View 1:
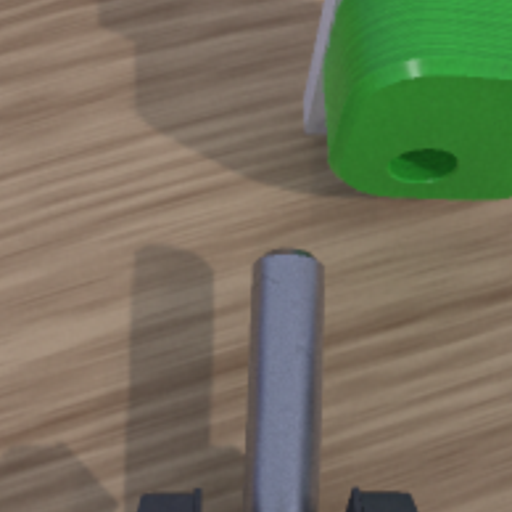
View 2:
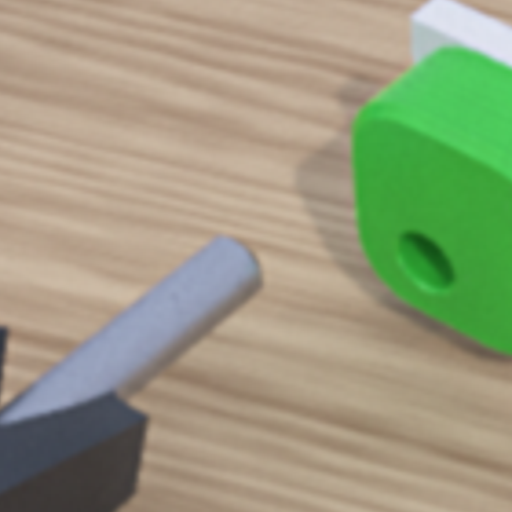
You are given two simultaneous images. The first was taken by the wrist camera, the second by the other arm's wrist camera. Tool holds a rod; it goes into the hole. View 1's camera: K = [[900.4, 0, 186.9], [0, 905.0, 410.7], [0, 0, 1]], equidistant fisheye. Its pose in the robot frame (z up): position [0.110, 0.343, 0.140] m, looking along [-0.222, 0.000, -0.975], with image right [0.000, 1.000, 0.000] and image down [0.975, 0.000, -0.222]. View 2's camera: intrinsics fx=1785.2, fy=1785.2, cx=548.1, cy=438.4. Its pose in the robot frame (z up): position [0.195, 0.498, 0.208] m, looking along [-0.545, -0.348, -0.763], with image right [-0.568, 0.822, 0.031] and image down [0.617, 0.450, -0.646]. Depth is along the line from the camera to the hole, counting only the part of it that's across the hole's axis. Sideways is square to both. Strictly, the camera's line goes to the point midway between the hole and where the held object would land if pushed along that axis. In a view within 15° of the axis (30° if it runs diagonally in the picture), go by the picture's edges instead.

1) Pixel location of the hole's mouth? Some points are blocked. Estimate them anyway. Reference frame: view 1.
(423, 166)

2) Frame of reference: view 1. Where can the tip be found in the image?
(288, 257)

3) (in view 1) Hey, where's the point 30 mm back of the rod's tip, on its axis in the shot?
(282, 468)

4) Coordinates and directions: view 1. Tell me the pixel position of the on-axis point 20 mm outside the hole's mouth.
(435, 289)

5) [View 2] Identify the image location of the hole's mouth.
(424, 262)

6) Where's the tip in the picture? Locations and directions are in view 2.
(244, 258)

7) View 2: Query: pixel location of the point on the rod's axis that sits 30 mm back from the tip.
(95, 380)

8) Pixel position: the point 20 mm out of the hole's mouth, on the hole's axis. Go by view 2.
(339, 341)

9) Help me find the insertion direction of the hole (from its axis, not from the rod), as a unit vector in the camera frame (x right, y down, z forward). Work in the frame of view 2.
[0.57, -0.62, 0.54]

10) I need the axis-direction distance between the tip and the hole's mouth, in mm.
16 mm

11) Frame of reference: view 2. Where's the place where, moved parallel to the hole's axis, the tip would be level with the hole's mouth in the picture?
(312, 201)

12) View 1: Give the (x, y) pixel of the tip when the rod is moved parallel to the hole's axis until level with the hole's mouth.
(284, 160)

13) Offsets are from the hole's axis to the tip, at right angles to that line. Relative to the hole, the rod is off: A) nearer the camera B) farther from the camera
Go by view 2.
B

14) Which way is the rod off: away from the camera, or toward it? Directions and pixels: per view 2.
away

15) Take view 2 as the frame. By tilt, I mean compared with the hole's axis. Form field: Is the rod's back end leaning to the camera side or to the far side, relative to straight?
The back end leans 4° to the far side.

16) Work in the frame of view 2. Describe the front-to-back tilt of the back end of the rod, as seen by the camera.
Leaning away from the camera

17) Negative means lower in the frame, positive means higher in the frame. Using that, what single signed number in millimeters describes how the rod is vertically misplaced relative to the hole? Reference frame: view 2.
+18 mm

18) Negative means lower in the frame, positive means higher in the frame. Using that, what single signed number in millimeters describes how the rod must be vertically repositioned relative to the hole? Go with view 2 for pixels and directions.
-18 mm

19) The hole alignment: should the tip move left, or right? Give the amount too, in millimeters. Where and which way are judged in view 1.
right, 21 mm

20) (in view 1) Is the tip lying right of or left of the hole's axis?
left

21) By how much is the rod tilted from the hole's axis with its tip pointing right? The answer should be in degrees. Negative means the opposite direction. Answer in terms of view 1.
3

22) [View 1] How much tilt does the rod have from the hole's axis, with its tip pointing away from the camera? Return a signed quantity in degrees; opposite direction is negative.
-2
